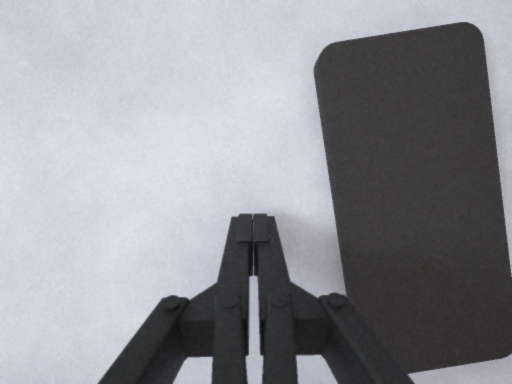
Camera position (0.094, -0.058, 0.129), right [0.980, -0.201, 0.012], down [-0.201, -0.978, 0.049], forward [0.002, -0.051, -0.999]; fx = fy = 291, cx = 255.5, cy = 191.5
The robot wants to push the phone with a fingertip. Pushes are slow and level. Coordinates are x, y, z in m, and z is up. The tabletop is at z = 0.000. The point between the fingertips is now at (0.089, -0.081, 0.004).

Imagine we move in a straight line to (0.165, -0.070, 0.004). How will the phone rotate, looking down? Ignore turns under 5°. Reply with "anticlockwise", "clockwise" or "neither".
clockwise

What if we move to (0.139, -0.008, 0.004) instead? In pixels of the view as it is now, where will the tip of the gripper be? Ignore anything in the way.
(333, 38)

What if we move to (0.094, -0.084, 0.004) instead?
(265, 236)

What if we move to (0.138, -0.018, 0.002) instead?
(335, 65)
